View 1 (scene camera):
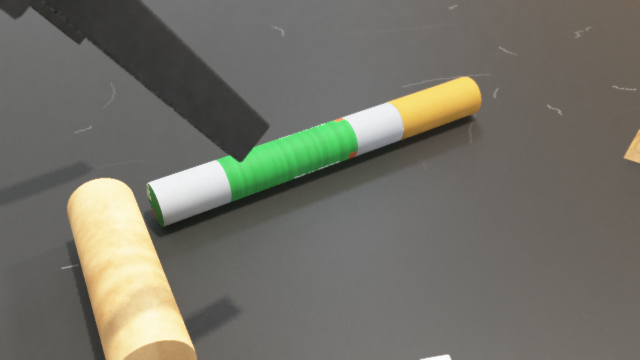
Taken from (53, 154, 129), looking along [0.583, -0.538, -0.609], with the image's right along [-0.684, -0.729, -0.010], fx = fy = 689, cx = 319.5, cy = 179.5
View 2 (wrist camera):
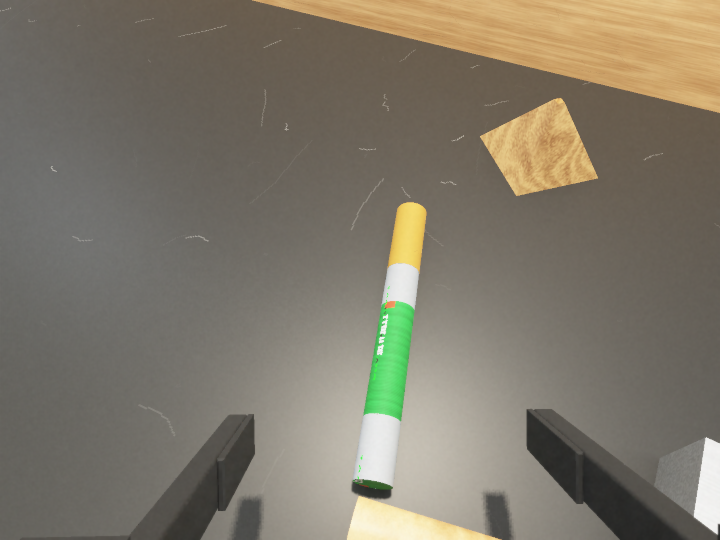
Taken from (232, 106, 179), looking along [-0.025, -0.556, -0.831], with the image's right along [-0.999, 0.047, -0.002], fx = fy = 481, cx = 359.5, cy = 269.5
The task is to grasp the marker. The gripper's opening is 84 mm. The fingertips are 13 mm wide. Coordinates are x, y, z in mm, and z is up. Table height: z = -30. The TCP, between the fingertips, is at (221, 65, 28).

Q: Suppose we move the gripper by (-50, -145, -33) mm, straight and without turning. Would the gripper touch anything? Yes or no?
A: No

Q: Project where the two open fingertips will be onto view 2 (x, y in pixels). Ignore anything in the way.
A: (380, 170) and (536, 168)

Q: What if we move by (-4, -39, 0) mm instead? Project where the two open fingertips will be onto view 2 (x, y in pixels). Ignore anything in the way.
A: (273, 320) and (509, 316)

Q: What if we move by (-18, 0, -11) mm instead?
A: (316, 440) and (571, 435)

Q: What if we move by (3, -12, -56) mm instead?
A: (275, 441) and (474, 437)

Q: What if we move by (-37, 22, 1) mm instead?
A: (379, 504) and (674, 498)

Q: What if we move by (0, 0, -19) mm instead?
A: (264, 450) and (510, 445)

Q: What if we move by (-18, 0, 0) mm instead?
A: (314, 430) and (584, 425)
